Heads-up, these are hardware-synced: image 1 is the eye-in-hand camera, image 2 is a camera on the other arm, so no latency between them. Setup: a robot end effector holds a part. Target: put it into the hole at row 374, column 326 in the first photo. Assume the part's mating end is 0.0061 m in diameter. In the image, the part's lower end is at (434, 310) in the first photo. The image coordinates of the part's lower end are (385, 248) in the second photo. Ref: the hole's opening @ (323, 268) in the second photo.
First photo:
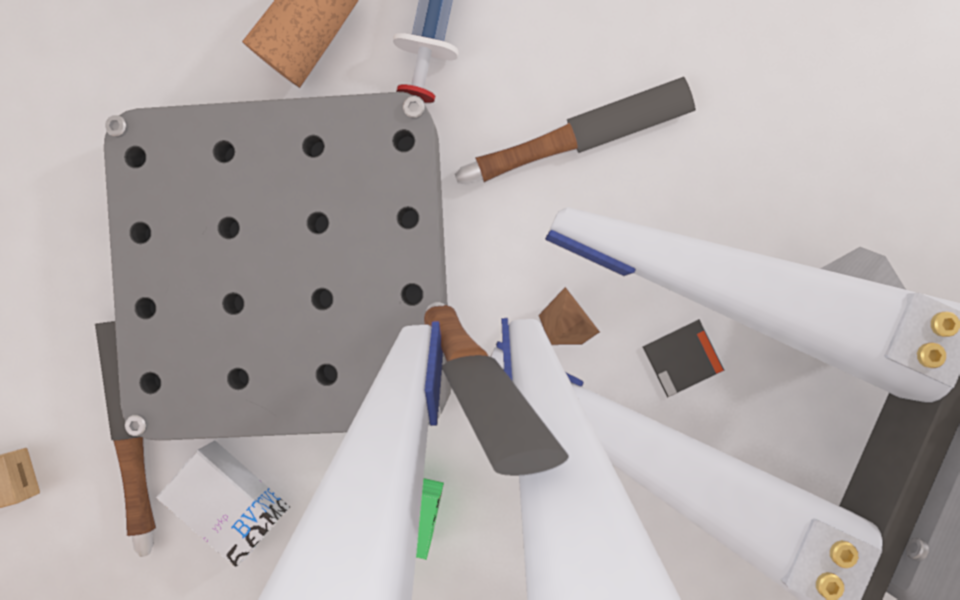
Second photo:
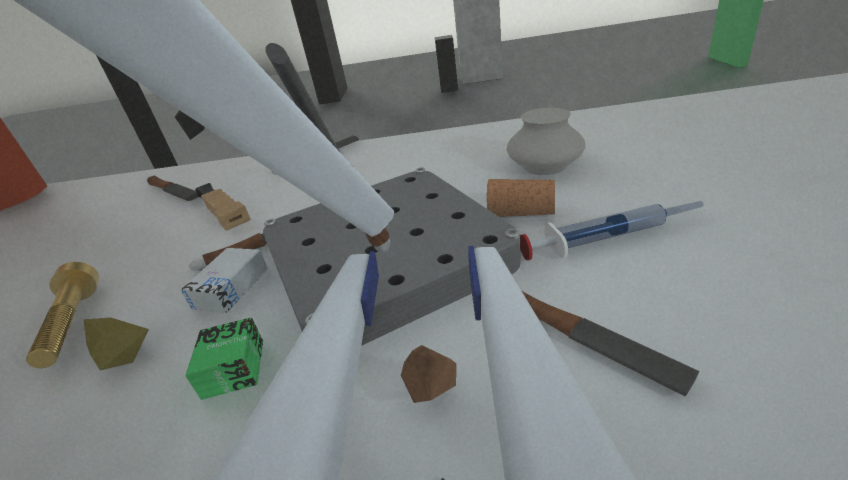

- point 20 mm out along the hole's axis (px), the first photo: (305, 385)
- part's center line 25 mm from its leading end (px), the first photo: (454, 341)
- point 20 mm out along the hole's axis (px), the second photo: (311, 231)
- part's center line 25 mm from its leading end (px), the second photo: (361, 205)
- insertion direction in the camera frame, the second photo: [0.14, 0.84, 0.53]
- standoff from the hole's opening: 22.6 mm
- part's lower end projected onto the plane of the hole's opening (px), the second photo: (396, 296)
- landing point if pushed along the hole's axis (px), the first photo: (443, 307)

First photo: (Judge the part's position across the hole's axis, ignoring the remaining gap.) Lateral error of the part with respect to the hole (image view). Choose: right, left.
Right

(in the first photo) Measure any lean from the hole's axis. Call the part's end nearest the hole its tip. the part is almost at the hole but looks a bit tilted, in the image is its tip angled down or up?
its tip is angled up.

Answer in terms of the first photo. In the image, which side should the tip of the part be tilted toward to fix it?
Right

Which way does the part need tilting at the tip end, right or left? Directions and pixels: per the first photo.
Right

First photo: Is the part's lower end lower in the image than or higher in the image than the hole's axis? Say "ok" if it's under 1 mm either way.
higher

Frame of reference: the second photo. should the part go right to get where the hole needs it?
no

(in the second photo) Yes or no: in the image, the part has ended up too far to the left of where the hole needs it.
No
